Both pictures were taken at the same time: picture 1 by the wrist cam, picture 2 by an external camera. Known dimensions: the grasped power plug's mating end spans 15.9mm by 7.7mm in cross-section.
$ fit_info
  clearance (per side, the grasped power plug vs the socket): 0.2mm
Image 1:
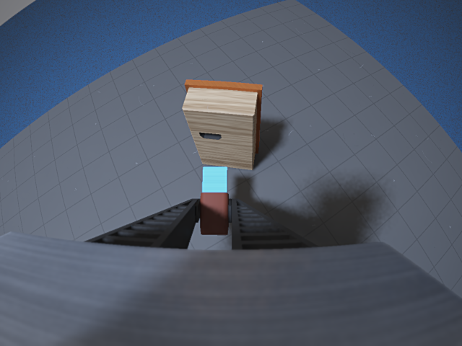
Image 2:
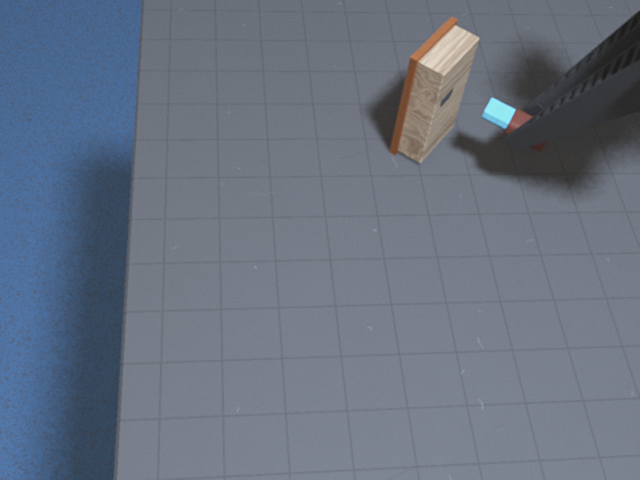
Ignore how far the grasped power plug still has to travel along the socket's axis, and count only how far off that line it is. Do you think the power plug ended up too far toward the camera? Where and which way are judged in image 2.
No

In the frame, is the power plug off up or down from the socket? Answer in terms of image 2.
up

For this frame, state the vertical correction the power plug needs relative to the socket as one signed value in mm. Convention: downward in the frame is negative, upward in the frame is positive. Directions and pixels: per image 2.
-6 mm

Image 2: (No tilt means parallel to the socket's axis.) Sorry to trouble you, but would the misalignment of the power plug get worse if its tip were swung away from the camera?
No

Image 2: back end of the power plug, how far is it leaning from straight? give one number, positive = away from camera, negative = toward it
+11°
